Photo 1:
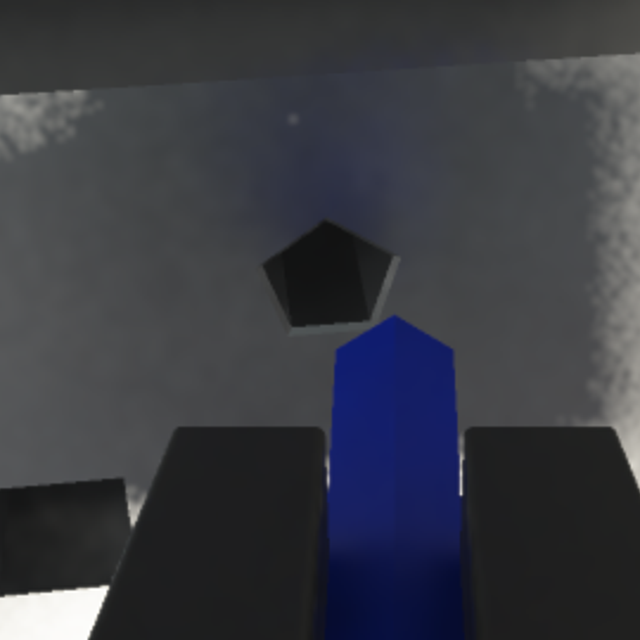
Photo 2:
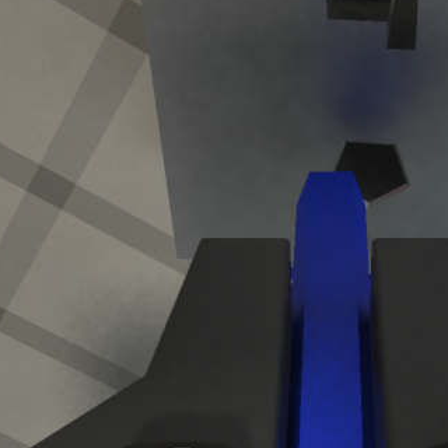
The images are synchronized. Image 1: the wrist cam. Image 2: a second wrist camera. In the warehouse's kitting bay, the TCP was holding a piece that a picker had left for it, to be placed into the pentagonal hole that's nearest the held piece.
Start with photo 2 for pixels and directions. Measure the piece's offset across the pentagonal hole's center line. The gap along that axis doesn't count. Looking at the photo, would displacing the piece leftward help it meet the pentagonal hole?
No
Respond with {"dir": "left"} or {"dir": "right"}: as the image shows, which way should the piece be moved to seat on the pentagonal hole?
{"dir": "right"}
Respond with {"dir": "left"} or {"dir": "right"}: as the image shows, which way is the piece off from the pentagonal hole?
{"dir": "left"}
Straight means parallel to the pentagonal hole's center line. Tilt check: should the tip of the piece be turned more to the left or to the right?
right
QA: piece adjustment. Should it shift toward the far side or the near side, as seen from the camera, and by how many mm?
Far side, 1.1 mm
